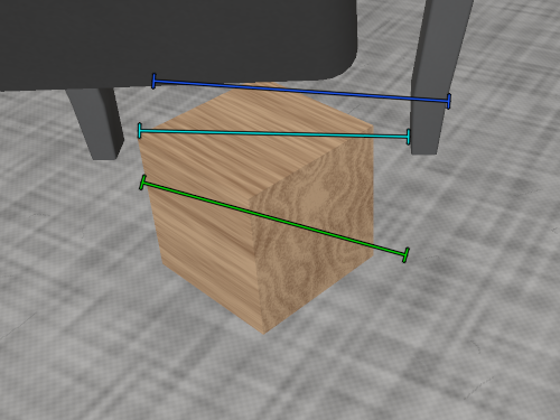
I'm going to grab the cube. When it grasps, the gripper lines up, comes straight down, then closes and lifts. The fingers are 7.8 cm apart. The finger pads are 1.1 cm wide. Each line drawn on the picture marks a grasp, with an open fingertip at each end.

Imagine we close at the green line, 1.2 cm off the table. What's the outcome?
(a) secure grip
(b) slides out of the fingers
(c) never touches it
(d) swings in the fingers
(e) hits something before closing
a
